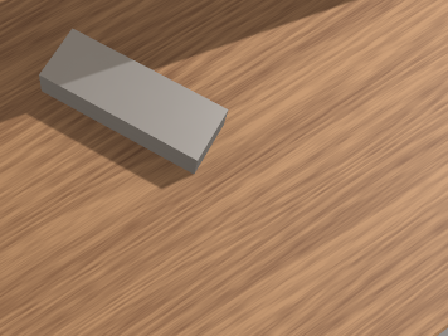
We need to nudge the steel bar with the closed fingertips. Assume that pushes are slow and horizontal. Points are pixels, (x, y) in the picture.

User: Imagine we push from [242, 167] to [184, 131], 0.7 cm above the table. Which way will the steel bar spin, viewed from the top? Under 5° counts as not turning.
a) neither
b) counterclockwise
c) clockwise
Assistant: a
